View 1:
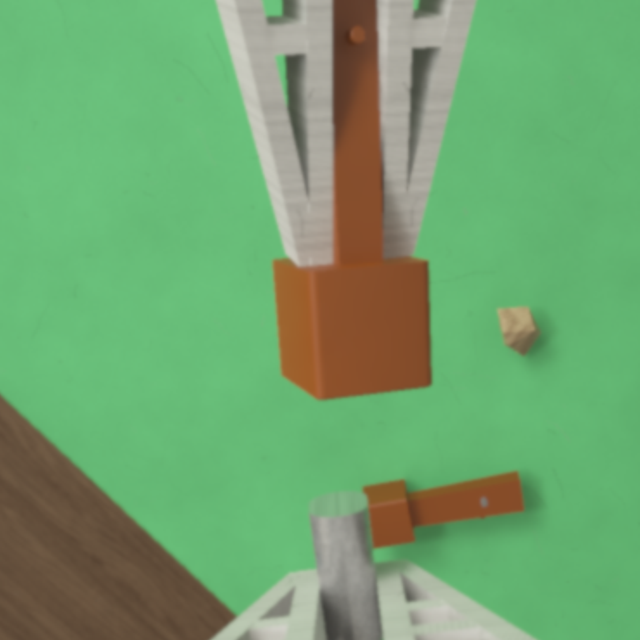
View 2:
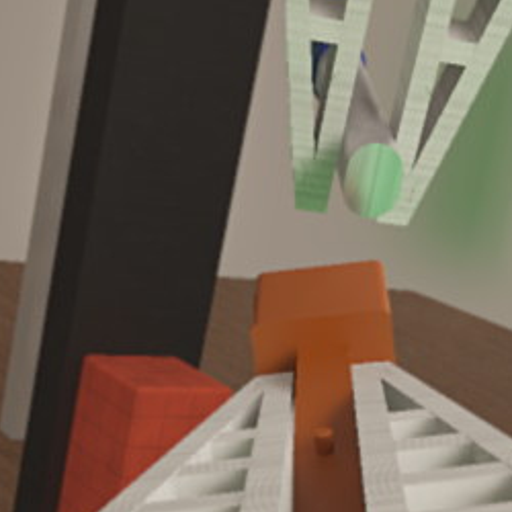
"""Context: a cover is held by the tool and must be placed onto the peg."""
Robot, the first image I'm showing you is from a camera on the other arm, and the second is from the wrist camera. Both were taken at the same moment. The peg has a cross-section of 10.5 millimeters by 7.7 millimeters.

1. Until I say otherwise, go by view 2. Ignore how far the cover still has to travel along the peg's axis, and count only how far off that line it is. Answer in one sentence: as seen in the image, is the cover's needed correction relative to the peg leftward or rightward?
Its needed correction is rightward.
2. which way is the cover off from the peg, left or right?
left
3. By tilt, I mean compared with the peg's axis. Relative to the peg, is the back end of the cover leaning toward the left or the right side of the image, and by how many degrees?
Toward the left side, 3 degrees
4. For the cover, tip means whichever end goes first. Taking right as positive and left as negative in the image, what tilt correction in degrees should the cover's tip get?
-3°
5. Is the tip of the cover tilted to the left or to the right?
The tip is tilted to the right.
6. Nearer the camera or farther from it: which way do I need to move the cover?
Nearer the camera.
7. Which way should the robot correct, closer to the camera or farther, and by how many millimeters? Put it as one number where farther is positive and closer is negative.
-14.8 mm
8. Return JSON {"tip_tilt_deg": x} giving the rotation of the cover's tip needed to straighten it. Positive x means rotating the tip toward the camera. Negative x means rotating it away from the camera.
{"tip_tilt_deg": 2}
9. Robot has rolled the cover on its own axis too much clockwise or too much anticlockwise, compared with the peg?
anticlockwise
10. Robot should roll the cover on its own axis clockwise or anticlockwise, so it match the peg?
clockwise
